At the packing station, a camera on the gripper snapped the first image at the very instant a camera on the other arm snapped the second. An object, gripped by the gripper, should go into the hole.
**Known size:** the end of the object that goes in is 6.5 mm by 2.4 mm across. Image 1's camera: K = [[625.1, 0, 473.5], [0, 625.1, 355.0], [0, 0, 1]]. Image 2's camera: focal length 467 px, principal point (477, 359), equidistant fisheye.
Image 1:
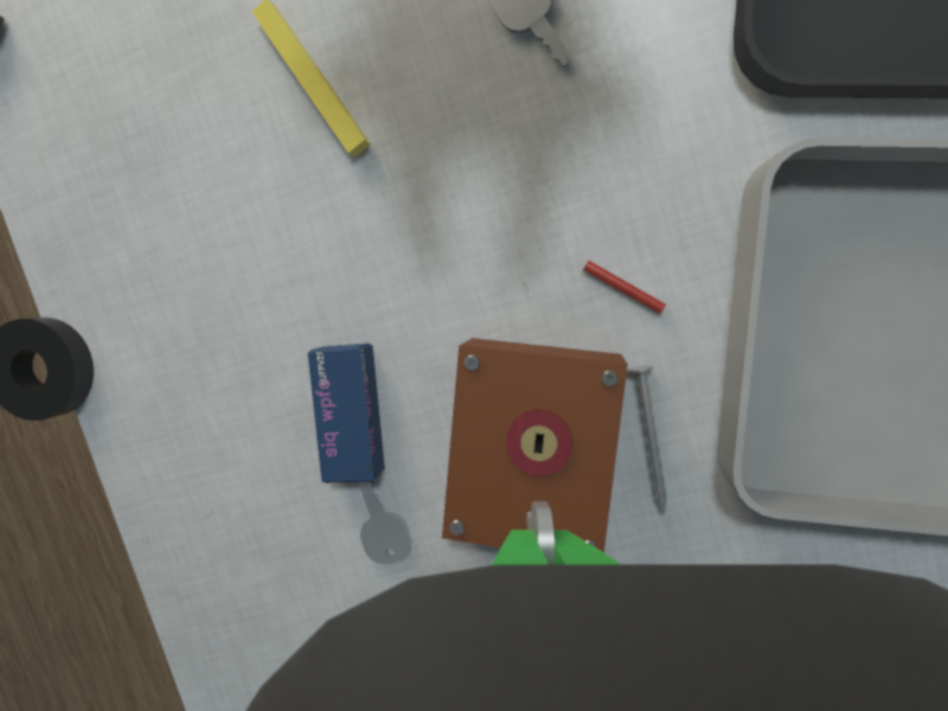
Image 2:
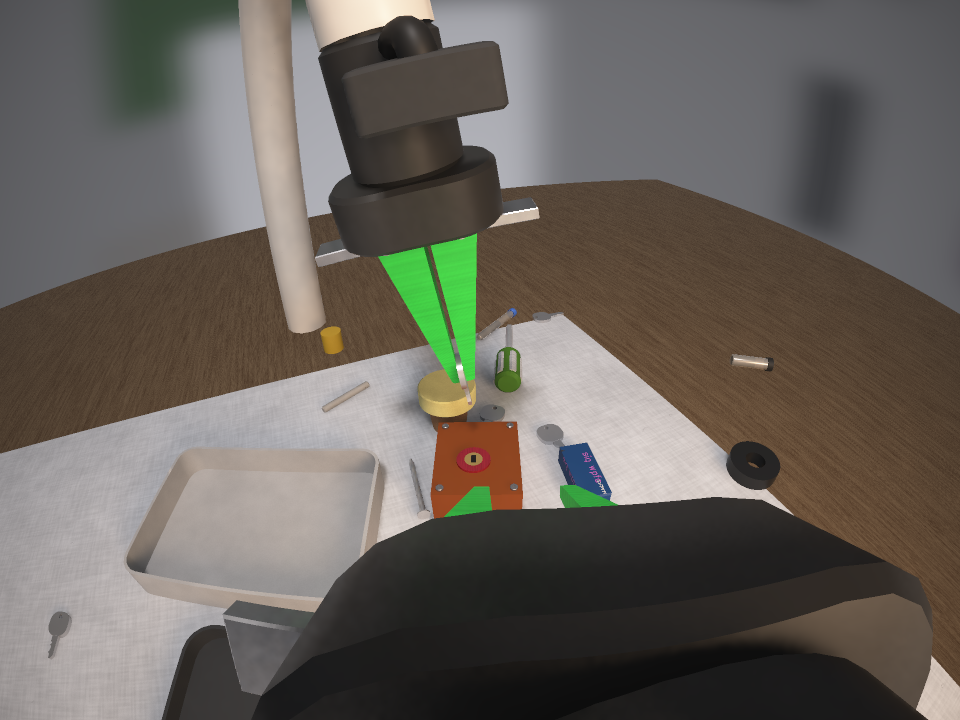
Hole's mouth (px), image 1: (538, 443)
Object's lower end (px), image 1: (530, 516)
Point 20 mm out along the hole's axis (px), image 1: (535, 459)
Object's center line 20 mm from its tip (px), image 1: (537, 536)
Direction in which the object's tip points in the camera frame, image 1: [0.00, 0.00, 1.00]
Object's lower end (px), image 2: (470, 403)
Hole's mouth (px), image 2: (473, 458)
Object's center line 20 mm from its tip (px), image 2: (464, 381)
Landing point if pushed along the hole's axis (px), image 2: (472, 447)
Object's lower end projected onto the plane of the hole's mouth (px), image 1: (538, 476)
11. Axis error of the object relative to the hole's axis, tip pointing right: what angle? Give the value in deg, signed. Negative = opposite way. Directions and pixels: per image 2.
9
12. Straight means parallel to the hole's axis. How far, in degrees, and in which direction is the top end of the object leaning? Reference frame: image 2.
9° to the left
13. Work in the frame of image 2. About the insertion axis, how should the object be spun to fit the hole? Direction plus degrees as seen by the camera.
CW 6°
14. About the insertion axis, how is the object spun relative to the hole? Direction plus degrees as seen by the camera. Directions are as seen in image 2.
CCW 6°
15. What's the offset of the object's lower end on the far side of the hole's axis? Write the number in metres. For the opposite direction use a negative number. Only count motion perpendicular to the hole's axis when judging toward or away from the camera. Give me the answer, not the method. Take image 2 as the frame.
0.0118
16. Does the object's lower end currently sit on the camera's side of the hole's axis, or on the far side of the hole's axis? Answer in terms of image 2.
Far side
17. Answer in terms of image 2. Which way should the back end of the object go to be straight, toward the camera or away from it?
Away from the camera, by 7°.
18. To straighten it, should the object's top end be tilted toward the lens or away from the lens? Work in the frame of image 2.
Away from the lens, 7 degrees.
